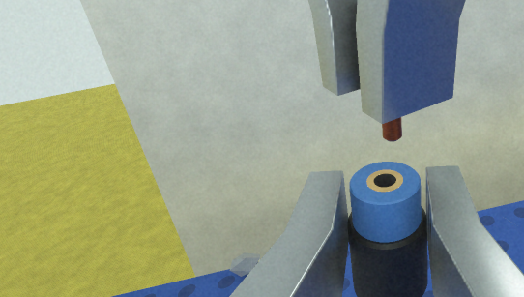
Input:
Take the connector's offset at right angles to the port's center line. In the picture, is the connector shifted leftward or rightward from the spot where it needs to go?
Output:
It's shifted rightward.
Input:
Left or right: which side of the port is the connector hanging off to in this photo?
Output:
right
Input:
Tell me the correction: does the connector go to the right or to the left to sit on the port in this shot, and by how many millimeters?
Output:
To the left, 2.7 millimeters
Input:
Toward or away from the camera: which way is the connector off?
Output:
Away from the camera
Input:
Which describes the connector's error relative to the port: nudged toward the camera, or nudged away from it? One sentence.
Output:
It's nudged away from the camera.
